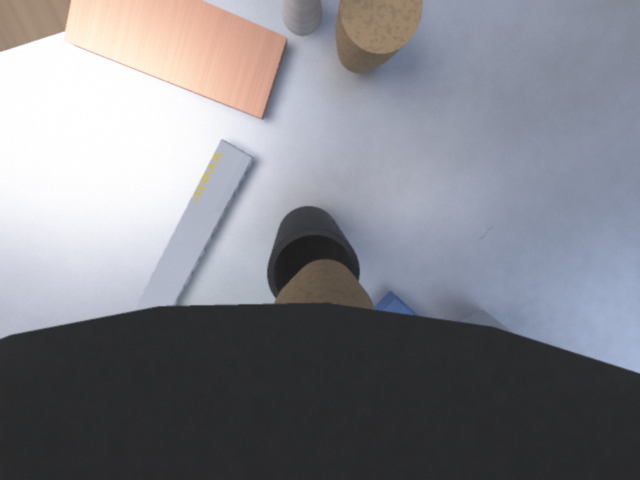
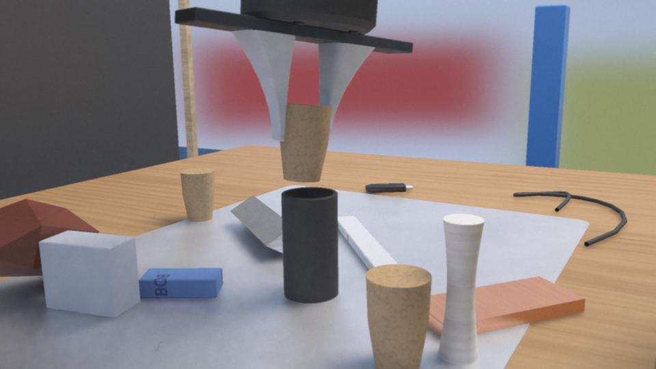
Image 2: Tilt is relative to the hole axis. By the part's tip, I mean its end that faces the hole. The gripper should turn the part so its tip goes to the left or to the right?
So the tip goes to the right.
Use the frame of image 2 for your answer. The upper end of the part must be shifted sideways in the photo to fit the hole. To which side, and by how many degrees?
Left, 4.6°
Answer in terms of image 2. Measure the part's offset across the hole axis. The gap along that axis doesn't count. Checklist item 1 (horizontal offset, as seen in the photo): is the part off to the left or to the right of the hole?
Left
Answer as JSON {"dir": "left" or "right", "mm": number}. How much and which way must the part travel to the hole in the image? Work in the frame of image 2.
{"dir": "right", "mm": 3.9}
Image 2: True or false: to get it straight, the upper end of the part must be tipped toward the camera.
True
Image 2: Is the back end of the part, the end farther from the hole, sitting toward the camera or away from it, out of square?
Away from it
